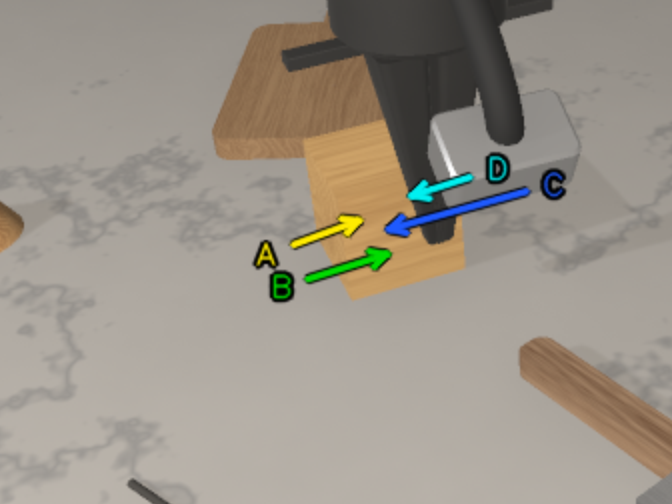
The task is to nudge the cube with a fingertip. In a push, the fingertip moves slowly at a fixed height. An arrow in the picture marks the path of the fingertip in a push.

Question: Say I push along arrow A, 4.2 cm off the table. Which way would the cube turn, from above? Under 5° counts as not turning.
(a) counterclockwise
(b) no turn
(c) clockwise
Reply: a

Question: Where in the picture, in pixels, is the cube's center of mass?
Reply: (384, 204)

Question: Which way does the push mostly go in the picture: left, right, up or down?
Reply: right

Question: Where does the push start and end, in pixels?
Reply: From (293, 244) to (359, 220)
